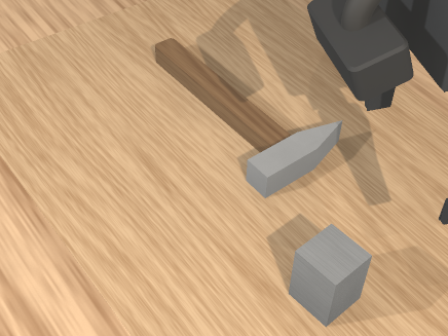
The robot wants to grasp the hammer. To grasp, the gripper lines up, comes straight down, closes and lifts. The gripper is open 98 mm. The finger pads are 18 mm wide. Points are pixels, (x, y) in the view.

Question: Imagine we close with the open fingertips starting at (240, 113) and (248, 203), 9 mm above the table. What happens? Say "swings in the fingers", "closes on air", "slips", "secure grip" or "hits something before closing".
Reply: hits something before closing
